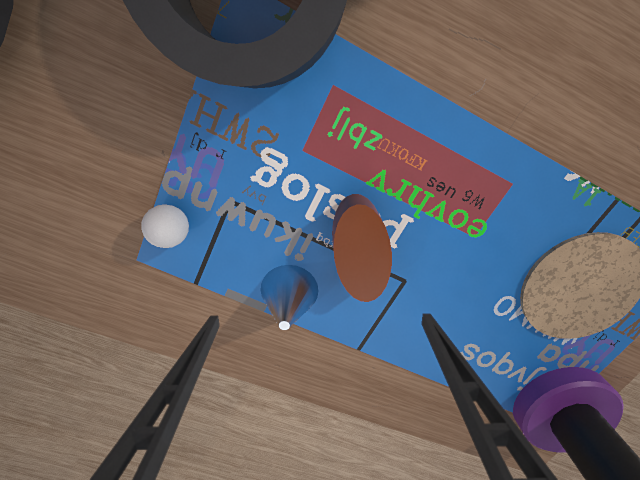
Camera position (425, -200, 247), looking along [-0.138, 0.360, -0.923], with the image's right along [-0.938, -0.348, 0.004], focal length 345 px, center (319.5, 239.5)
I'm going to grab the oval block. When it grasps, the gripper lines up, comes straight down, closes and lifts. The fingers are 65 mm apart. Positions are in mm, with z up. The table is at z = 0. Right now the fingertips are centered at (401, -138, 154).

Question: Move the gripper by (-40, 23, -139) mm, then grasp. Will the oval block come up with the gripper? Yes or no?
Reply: Yes

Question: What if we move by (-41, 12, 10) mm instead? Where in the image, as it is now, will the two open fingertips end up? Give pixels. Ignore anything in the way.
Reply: (325, 405) and (527, 403)

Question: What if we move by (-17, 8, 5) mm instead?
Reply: (259, 365) and (461, 363)

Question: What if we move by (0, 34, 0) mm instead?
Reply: (196, 395) and (379, 393)

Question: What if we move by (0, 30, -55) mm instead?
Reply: (233, 301) and (364, 300)

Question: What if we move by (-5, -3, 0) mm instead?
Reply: (236, 317) and (440, 315)

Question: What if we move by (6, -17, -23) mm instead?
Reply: (230, 240) and (409, 238)

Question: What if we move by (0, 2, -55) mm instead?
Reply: (249, 253) and (387, 252)
